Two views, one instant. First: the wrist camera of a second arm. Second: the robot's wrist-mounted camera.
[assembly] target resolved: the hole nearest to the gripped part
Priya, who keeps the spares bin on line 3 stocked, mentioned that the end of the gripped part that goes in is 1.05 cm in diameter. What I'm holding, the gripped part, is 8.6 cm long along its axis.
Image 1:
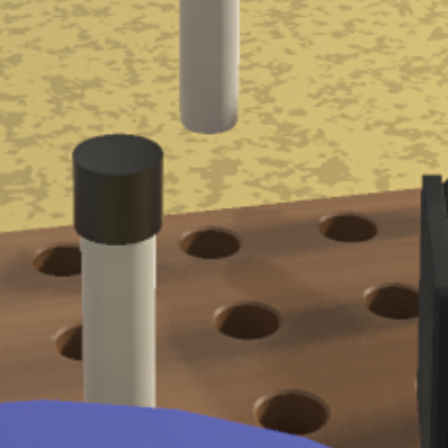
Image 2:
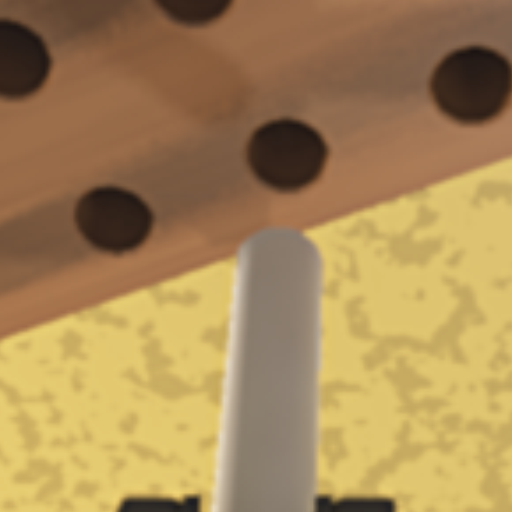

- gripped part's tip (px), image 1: (209, 123)
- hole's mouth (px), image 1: (210, 242)
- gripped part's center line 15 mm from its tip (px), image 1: (209, 45)
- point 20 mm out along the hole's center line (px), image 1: (212, 146)
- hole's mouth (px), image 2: (287, 156)
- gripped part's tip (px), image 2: (280, 258)
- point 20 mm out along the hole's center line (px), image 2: (278, 241)
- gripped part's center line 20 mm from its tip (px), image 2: (273, 366)
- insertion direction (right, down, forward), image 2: [0.00, -0.65, 0.76]
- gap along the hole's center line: 25 mm
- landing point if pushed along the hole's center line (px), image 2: (290, 150)
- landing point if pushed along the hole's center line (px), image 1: (206, 244)
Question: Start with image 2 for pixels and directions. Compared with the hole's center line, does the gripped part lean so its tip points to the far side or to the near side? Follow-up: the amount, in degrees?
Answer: 2° to the near side
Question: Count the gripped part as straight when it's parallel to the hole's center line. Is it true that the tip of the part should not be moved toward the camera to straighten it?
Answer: Yes
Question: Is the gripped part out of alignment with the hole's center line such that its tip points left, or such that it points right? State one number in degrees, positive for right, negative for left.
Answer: -1
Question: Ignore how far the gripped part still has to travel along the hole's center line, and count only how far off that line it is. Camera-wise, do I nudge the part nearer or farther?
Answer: farther
